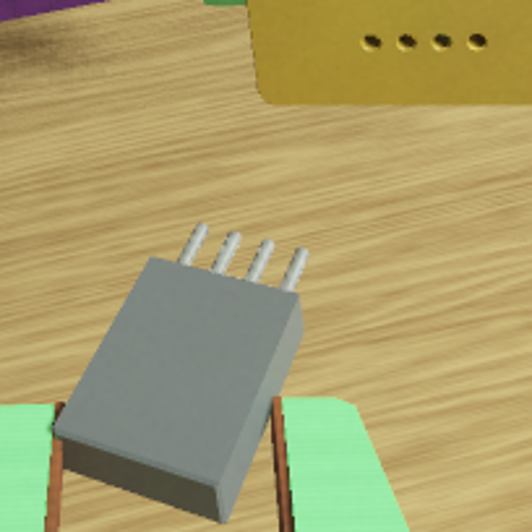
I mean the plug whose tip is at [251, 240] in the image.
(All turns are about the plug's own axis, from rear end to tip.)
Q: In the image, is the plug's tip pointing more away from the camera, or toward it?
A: Away

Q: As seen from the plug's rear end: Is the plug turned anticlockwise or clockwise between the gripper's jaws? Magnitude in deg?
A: Anticlockwise, 8°
